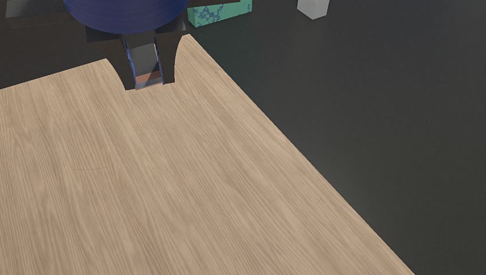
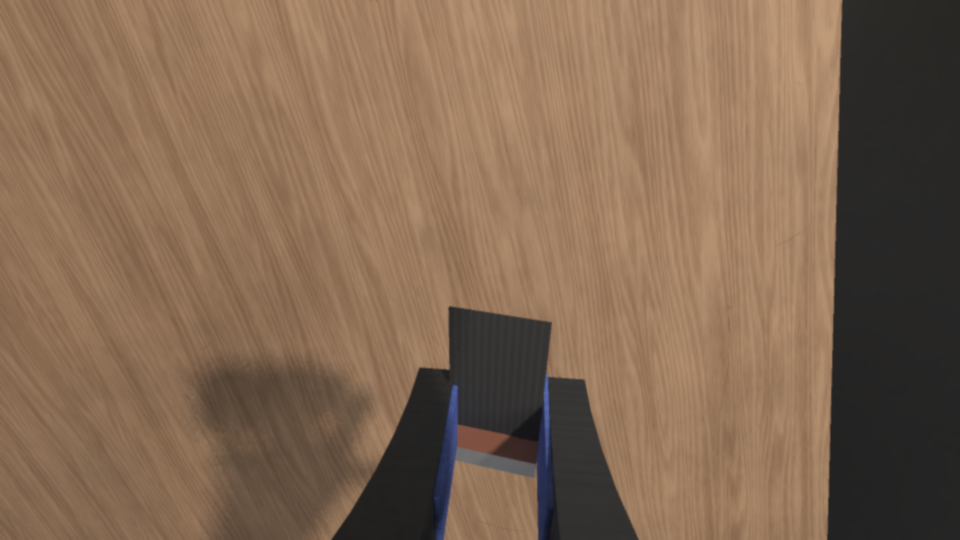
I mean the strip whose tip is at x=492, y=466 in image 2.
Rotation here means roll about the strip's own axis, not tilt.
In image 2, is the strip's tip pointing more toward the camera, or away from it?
Away

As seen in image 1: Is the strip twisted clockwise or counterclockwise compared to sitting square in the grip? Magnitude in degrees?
9.5 deg counterclockwise
